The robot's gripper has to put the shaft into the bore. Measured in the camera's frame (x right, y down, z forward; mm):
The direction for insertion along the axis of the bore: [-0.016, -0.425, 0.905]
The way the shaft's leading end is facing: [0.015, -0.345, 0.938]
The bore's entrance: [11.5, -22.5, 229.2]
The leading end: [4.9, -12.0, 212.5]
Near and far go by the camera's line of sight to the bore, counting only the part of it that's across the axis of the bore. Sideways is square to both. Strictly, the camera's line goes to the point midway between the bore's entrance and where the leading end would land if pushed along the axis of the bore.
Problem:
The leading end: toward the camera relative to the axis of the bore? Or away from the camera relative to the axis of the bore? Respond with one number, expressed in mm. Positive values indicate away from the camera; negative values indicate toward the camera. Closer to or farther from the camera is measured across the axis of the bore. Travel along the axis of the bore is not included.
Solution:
+1
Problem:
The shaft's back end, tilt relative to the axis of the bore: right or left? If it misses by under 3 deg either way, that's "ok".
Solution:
ok
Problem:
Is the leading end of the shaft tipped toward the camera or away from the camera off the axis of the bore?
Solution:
Away
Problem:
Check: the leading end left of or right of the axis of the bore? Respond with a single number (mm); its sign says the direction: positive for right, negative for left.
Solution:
-7
